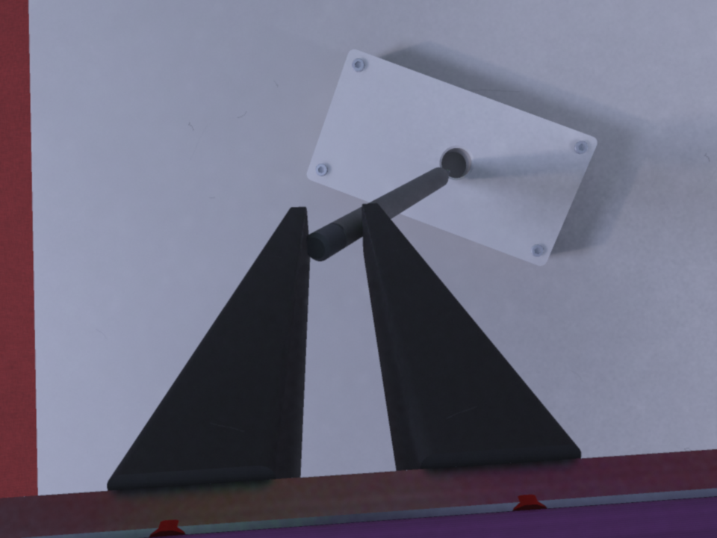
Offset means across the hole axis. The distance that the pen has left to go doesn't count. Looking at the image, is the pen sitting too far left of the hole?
Yes
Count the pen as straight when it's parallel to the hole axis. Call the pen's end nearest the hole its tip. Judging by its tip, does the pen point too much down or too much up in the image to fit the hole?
up
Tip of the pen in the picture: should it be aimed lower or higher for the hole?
lower
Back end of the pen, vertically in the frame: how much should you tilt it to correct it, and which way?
13°, up
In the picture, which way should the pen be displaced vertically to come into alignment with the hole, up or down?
Up
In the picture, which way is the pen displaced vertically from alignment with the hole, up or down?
Down
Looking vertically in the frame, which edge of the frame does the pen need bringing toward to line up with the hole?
The top edge
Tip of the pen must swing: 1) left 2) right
1
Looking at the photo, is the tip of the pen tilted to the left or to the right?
To the right.
